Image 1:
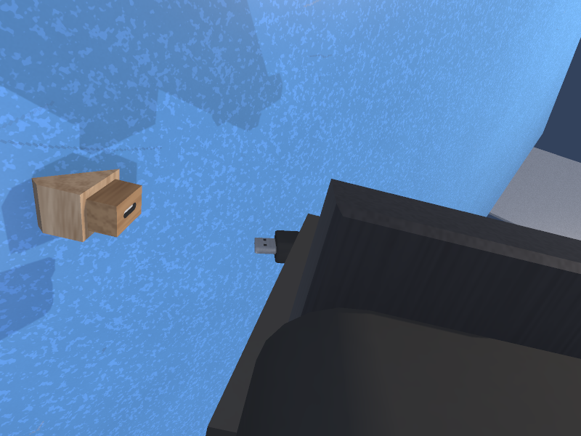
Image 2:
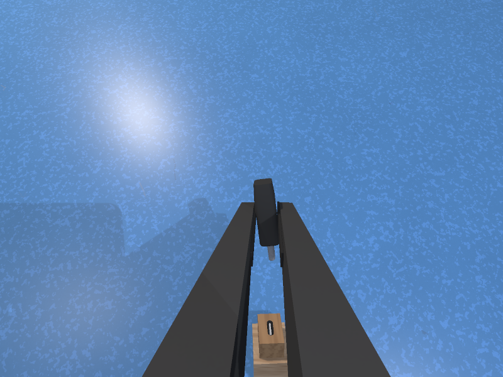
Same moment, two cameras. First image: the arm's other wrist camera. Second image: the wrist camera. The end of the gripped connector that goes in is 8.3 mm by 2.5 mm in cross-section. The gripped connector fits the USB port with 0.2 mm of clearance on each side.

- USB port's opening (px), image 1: [130, 210]
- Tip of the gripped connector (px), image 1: [254, 245]
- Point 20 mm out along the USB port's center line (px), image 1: [188, 224]
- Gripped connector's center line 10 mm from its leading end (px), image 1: [284, 246]
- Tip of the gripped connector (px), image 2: [271, 256]
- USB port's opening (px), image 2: [270, 327]
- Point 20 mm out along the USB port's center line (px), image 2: [270, 295]
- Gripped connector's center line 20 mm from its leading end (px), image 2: [266, 210]
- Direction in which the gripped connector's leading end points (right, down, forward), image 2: [0.13, 0.96, 0.23]
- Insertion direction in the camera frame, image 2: [0.02, 0.92, 0.39]
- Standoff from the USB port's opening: 44 mm
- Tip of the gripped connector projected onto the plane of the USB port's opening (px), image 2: [271, 333]
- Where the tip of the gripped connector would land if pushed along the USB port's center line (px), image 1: [125, 214]
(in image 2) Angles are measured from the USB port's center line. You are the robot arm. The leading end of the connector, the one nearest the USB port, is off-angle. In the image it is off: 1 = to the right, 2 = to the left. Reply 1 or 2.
1
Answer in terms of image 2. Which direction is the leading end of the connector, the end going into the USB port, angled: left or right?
right
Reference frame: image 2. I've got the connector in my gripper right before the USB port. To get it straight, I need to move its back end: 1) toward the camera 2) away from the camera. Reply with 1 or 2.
1
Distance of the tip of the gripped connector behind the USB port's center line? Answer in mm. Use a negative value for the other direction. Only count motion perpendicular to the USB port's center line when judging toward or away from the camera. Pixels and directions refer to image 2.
-3
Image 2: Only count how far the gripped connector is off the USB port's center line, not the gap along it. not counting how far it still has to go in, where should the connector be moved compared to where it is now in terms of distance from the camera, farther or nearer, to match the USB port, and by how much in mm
farther, 3 mm
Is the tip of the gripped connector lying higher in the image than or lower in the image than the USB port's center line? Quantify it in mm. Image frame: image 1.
2 mm lower
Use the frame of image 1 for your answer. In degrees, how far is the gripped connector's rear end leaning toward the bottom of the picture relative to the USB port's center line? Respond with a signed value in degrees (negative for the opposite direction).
-11
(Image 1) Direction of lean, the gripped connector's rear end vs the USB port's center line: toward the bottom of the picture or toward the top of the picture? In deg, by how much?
11° up
